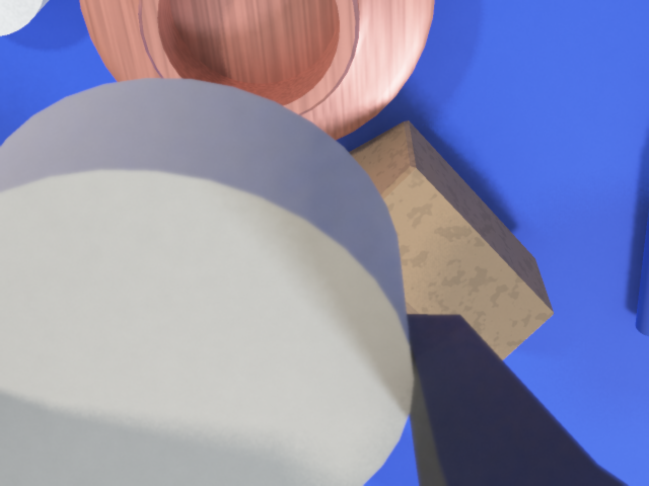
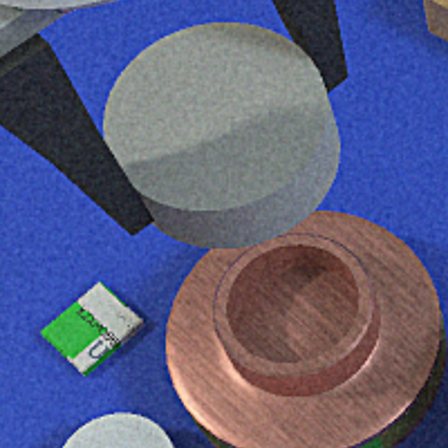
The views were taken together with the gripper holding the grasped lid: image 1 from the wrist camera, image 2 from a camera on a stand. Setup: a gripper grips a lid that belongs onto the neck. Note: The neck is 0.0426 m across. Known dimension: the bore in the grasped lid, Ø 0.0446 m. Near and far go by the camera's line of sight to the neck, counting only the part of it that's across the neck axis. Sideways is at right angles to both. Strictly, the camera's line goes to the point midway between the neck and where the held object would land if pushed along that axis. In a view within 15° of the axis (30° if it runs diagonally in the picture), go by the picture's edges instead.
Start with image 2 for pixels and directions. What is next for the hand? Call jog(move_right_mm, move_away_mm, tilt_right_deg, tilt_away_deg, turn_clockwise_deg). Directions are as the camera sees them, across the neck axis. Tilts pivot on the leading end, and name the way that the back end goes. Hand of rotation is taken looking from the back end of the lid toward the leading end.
jog(-0.4, 0.0, 0, 0, 0)
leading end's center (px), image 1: (188, 274)
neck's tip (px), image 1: (248, 27)
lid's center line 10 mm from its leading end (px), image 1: (173, 334)
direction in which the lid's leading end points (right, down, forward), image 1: [0.01, -0.57, 0.82]
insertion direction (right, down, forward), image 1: [0.01, -0.58, 0.82]
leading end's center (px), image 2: (233, 155)
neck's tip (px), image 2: (292, 302)
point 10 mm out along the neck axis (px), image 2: (286, 286)
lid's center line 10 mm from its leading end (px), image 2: (223, 132)
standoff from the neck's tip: 77.6 mm
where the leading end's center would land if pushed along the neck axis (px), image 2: (294, 302)
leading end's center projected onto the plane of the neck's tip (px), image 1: (250, 28)
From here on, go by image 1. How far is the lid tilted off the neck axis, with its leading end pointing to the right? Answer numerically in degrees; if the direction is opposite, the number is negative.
0
